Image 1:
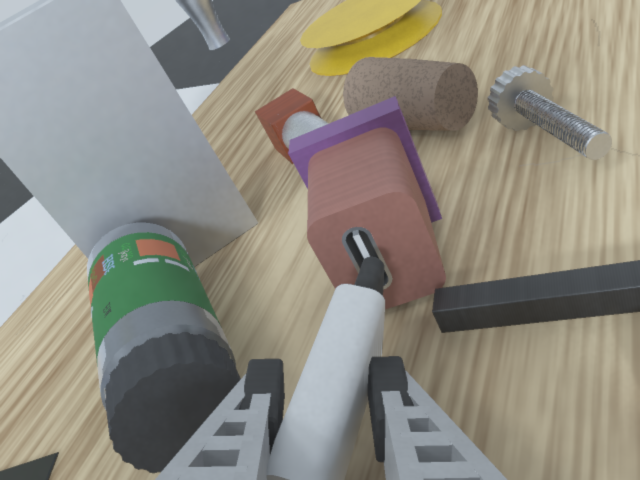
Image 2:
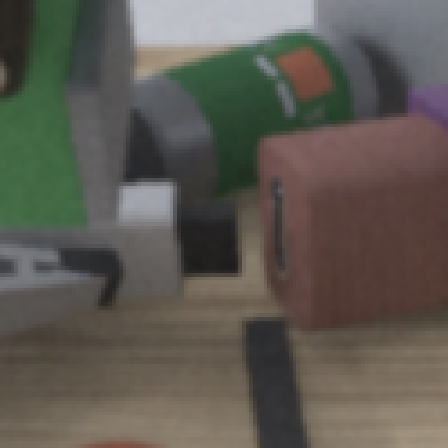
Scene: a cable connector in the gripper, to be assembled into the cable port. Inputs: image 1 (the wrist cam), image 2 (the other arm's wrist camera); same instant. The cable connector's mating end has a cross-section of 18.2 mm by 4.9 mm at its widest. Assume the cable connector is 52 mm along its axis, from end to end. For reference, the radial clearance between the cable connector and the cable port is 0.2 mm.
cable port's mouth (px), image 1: (367, 260)
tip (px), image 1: (373, 283)
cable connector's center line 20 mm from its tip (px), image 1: (348, 354)
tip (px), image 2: (238, 239)
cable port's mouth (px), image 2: (279, 227)
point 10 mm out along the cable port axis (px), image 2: (228, 236)
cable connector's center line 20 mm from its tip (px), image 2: (132, 243)
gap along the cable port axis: 8.2 mm
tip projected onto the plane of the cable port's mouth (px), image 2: (280, 232)
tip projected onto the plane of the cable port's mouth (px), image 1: (370, 261)

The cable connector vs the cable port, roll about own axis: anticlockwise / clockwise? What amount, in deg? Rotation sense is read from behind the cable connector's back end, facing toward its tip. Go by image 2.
clockwise, 23.1 degrees

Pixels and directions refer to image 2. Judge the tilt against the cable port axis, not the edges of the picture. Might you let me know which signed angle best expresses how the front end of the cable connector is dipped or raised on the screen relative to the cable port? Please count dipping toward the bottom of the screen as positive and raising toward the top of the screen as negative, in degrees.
+8.3°

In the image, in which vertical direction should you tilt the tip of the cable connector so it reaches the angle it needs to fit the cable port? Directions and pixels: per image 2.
Up

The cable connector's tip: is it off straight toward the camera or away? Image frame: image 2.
Toward, by 19.1°.

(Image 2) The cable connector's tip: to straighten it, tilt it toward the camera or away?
Away, by 19.1°.

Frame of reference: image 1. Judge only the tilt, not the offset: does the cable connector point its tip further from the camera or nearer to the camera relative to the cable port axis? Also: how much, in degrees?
nearer, 6.7 degrees

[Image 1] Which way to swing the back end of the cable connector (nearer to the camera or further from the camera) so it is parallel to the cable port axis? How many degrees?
nearer, 6.7 degrees
